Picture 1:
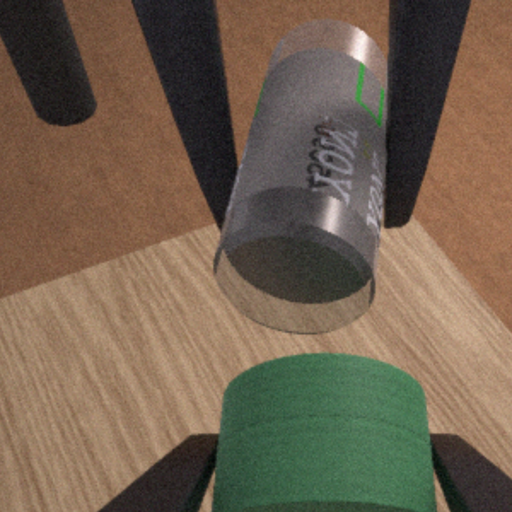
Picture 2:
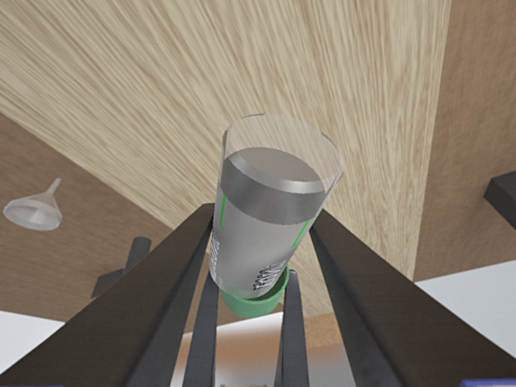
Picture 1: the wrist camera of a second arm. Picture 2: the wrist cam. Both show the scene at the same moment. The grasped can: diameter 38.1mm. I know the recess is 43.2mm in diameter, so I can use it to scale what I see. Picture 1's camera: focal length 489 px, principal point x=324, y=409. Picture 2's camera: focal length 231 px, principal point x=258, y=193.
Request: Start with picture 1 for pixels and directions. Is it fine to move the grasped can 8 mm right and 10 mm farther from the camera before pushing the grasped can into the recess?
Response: No. Tilt the grasped can's tail end 6° left, pivoting on its leading end. Then make that move, and push it straight in.
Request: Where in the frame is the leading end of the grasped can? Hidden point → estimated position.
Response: x=293, y=291
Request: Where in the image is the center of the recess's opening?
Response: x=324, y=406
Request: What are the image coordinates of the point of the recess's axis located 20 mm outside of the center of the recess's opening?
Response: x=324, y=334
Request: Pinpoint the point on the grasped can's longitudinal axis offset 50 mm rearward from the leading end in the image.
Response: x=318, y=150
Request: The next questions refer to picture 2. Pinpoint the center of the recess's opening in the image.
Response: x=254, y=266
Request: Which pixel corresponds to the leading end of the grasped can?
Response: x=244, y=263
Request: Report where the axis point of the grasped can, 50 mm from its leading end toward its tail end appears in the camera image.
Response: x=265, y=203
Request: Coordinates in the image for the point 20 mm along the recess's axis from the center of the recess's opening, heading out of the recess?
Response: x=257, y=250
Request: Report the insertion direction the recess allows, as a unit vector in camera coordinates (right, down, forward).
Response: [-0.09, 0.69, 0.72]
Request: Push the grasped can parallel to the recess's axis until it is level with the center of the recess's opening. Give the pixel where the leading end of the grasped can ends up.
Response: x=242, y=282
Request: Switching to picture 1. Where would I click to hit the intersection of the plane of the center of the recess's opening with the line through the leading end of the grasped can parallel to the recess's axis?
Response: x=289, y=383
